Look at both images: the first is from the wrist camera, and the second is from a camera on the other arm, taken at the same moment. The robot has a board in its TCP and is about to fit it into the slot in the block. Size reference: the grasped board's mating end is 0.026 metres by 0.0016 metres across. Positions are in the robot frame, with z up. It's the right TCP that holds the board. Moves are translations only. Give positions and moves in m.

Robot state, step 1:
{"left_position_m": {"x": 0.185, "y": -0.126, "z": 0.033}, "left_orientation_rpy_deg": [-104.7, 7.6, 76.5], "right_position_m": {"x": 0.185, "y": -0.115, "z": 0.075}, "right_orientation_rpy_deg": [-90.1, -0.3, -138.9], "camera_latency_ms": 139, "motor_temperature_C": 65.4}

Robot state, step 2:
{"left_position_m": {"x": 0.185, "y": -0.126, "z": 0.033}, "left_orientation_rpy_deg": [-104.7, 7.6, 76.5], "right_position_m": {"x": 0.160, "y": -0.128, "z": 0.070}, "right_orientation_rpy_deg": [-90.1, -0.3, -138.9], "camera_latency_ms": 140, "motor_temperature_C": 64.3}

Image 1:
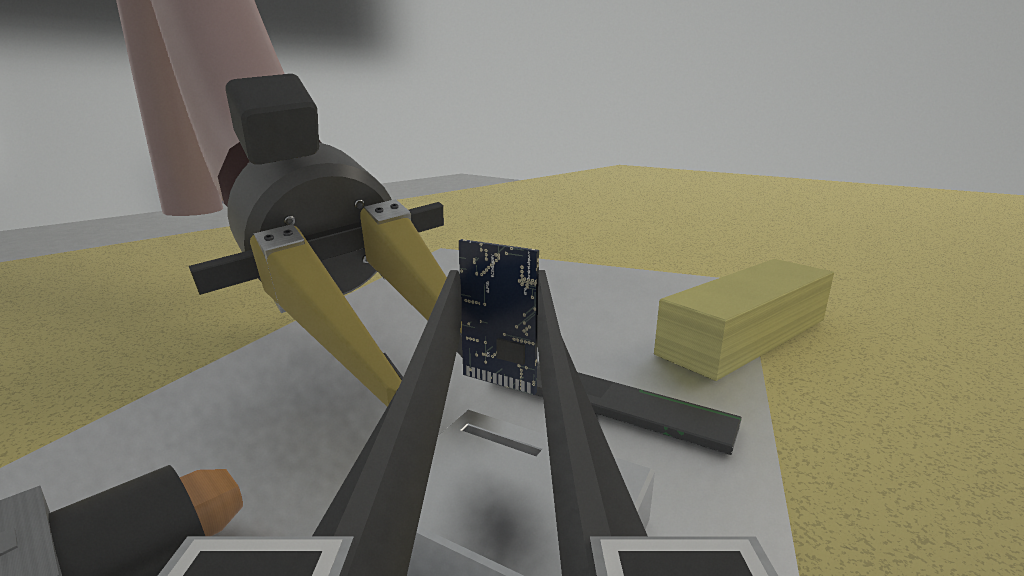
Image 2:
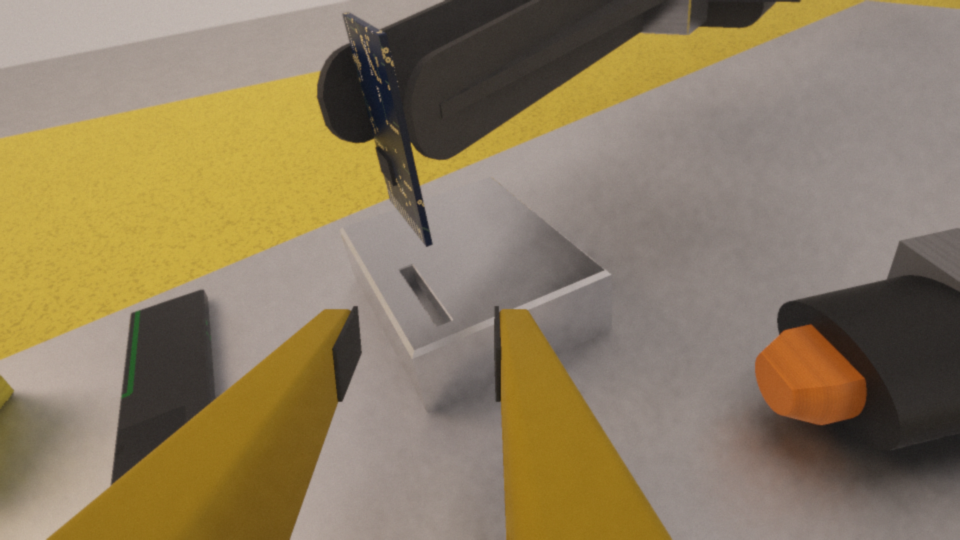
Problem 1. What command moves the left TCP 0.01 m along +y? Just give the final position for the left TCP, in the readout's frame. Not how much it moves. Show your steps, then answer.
Now at {"x": 0.185, "y": -0.126, "z": 0.033}
Move by {"x": 0.000, "y": 0.010, "z": 0.000}
x: 0.185 + 0.000 = 0.185
y: -0.126 + 0.010 = -0.116
z: 0.033 + 0.000 = 0.033
Answer: {"x": 0.185, "y": -0.116, "z": 0.033}
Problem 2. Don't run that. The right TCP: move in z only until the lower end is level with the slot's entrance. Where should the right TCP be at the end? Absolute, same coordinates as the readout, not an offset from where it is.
{"x": 0.160, "y": -0.128, "z": 0.049}
